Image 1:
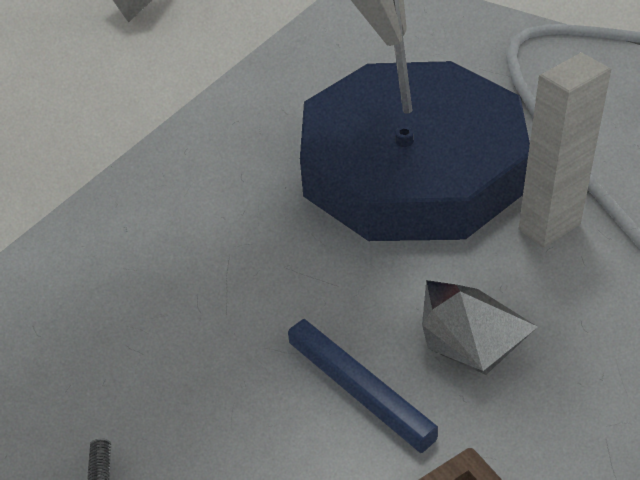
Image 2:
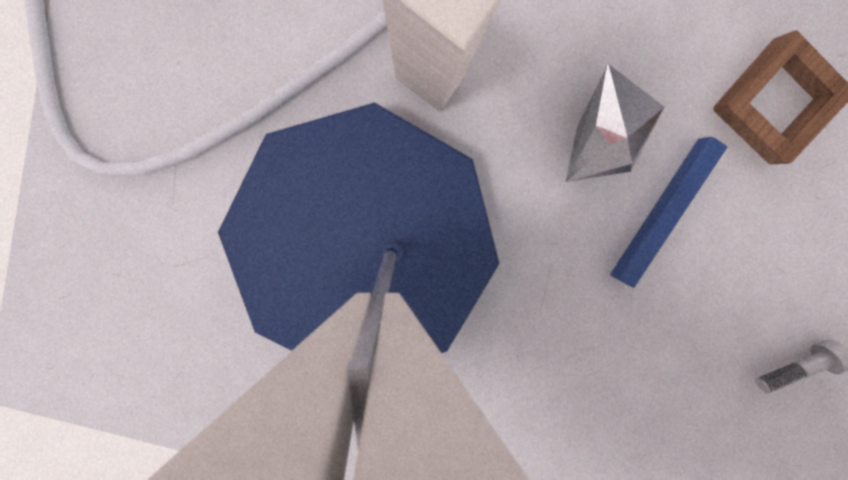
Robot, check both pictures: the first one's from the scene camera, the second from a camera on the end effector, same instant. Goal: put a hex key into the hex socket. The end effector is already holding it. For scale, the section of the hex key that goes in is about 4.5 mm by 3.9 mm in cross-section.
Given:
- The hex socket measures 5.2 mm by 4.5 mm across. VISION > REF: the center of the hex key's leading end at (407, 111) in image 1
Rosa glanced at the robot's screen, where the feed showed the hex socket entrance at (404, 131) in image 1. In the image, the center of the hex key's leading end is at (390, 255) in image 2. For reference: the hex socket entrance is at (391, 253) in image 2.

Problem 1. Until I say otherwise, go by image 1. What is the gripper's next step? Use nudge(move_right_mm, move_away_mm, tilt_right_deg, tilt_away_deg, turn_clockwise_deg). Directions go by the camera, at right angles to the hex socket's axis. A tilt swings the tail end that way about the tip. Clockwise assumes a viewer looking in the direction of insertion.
nudge(-1.4, 0.3, 7, -3, 10)
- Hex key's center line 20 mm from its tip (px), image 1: (402, 73)
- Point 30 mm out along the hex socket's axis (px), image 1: (404, 77)
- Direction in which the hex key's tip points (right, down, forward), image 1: [0.17, 0.74, 0.65]
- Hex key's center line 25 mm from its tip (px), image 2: (383, 282)
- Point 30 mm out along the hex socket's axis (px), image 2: (386, 271)
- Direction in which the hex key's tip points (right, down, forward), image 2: [0.00, -0.28, 0.96]
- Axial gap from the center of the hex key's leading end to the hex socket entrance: 0.0119 m
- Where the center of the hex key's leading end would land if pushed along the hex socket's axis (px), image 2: (391, 250)
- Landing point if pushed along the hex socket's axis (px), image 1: (407, 132)
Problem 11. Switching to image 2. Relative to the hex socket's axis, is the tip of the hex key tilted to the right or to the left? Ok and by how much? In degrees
1.5° right
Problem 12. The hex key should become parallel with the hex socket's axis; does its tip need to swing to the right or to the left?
Left
